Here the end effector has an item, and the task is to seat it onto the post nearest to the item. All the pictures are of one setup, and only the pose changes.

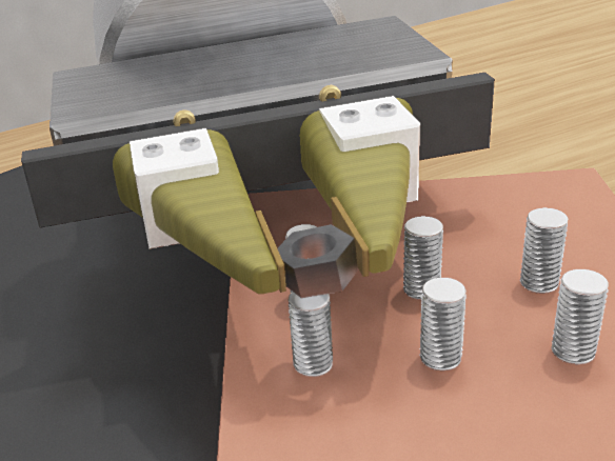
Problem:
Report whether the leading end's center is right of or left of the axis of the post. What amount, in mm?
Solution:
2.3 mm right

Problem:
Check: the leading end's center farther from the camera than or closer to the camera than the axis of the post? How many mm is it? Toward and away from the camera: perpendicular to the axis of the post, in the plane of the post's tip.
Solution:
0.5 mm farther
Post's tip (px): (308, 296)
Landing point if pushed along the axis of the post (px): (321, 294)
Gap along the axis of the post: 4.1 mm

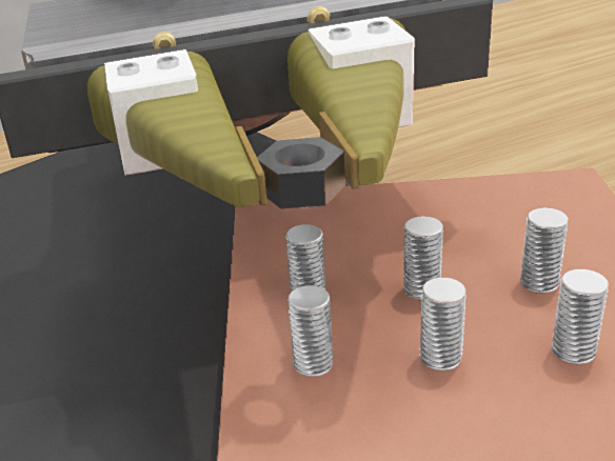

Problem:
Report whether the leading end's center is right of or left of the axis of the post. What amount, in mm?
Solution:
0.0 mm

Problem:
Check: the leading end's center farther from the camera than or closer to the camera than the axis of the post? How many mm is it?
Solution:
0.0 mm
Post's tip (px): (308, 296)
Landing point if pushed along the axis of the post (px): (308, 296)
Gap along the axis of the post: 22.7 mm

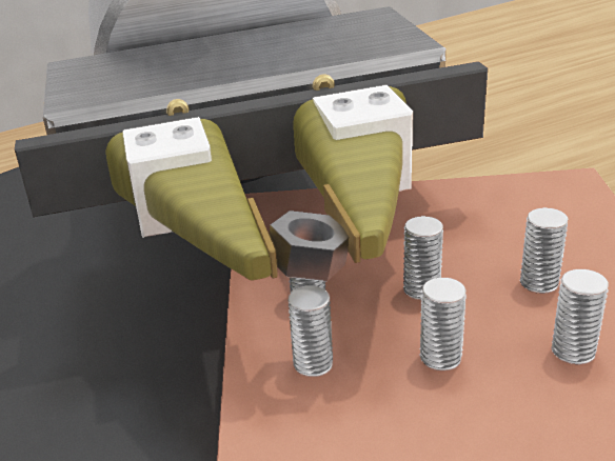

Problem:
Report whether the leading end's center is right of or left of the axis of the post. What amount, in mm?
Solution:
0.3 mm left

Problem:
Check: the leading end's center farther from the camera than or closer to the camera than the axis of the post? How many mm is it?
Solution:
1.8 mm farther
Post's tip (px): (308, 296)
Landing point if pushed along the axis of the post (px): (306, 291)
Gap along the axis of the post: 6.8 mm

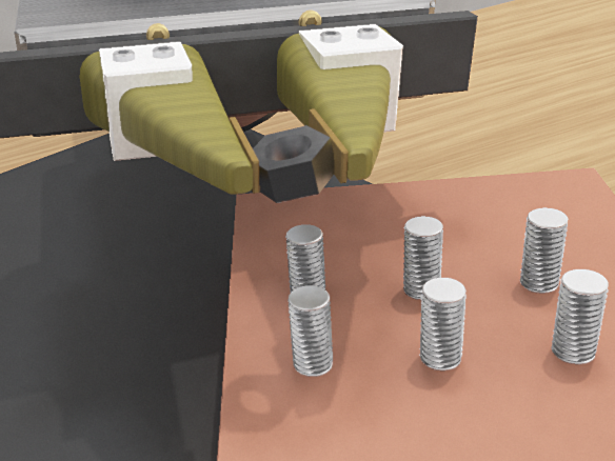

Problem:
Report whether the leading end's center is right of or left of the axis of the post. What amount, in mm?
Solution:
1.0 mm left

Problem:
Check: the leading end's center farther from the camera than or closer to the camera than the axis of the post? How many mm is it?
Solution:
3.1 mm farther
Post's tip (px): (308, 296)
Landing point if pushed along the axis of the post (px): (303, 287)
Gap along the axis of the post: 23.1 mm
